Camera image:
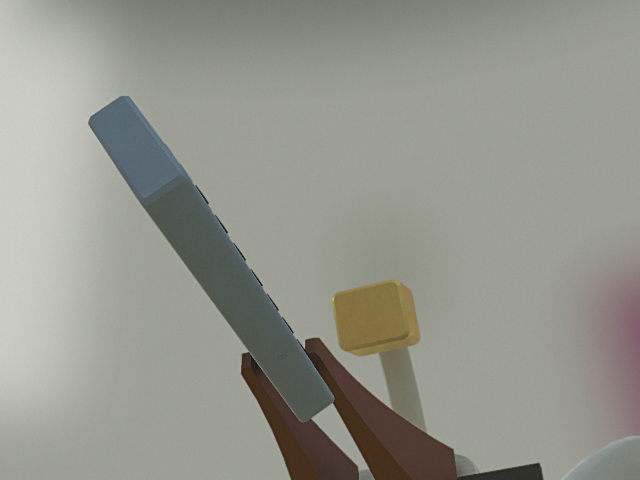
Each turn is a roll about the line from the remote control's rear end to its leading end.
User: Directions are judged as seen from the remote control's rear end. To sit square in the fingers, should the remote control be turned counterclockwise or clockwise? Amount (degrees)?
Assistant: counterclockwise, 29°
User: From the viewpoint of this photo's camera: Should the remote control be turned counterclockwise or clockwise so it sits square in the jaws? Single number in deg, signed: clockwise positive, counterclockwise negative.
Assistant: 29
